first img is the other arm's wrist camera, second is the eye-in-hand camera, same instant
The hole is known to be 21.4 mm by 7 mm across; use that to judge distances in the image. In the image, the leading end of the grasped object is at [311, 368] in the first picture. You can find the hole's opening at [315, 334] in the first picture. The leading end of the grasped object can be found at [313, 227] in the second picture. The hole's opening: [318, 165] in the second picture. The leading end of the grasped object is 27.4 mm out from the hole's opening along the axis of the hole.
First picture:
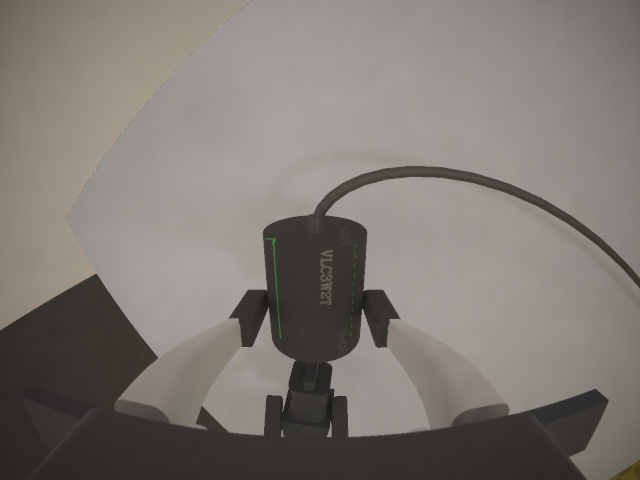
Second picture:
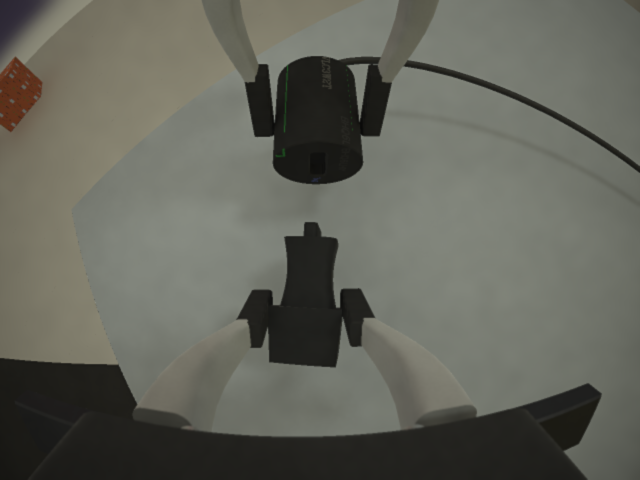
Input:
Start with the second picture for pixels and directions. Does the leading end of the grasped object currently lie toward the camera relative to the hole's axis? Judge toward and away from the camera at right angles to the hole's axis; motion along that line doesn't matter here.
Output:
No

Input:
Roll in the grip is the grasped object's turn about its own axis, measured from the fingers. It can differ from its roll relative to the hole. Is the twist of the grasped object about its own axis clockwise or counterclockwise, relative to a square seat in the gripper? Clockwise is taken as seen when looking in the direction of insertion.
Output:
Counterclockwise

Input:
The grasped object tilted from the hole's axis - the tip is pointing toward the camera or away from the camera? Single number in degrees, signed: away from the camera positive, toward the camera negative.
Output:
-4

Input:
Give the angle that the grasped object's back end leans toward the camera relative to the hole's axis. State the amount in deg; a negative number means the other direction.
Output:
-4

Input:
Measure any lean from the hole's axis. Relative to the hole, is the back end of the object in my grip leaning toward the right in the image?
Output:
No

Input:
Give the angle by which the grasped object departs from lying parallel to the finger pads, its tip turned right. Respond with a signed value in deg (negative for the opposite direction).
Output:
4

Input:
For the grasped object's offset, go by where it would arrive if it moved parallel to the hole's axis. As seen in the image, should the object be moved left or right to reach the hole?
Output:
Right

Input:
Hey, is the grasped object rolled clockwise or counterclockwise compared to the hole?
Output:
Counterclockwise
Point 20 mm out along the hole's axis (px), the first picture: [316, 365]
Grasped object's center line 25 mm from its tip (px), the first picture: [309, 396]
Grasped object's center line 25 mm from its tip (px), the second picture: [310, 285]
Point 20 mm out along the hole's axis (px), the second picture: [318, 207]
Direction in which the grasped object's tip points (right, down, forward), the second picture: [0.05, -0.98, 0.18]
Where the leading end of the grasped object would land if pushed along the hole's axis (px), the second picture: [312, 170]
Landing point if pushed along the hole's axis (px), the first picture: [310, 327]
